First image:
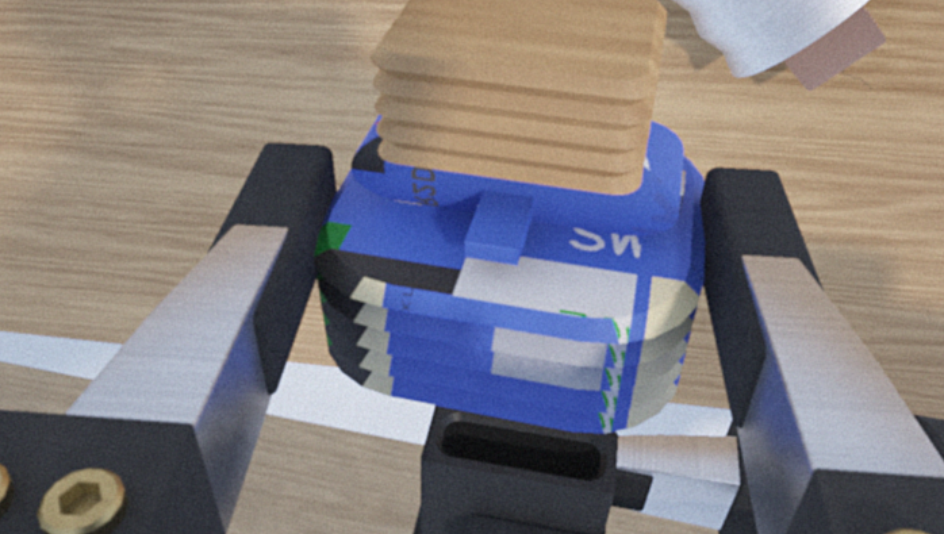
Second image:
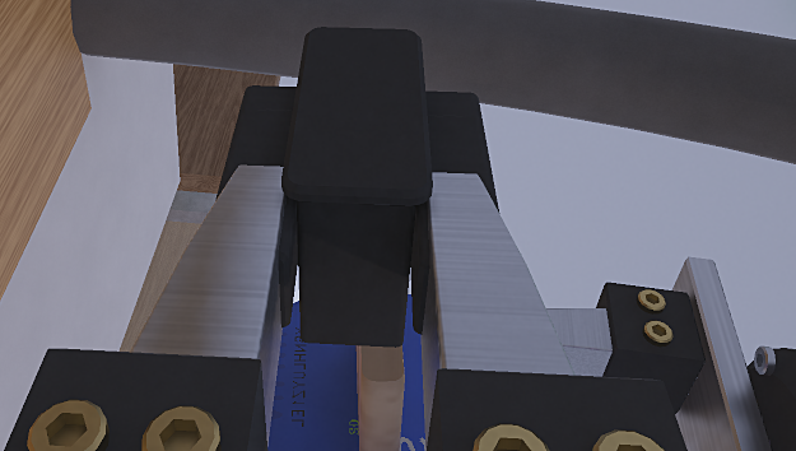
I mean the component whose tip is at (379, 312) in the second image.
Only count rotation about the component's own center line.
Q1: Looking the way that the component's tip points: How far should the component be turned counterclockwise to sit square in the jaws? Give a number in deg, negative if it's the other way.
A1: 8.9
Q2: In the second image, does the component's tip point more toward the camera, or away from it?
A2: toward
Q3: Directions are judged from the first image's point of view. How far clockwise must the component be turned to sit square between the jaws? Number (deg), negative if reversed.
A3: -8.9
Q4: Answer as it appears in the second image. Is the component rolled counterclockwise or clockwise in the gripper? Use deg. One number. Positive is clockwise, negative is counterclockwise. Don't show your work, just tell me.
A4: -8.9
